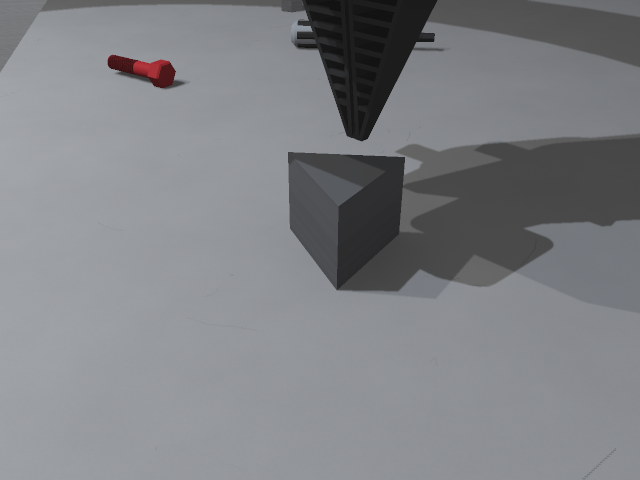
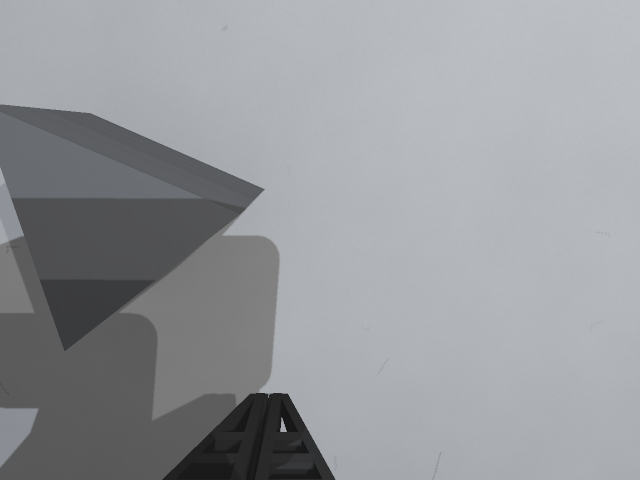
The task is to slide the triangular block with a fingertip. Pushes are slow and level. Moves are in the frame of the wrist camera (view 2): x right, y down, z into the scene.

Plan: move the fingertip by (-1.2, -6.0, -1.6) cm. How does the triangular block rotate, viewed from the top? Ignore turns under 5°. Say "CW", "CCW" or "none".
CCW
